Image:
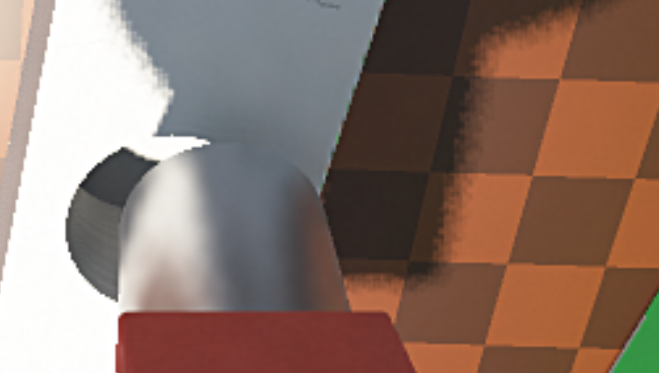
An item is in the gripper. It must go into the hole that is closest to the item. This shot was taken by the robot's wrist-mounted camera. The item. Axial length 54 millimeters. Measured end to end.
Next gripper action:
Tilt the item's tail end 5° to the right, pivoting on its tip. Move the item 0.0061 m to the left. Then slide it straight in.
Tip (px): (221, 233)
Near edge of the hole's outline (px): (141, 140)
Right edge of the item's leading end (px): (324, 211)
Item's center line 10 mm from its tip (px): (227, 281)
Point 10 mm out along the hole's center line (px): (175, 271)
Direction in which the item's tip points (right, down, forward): [0.08, -0.52, 0.85]
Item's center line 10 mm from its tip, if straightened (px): (235, 279)
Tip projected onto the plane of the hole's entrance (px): (216, 215)
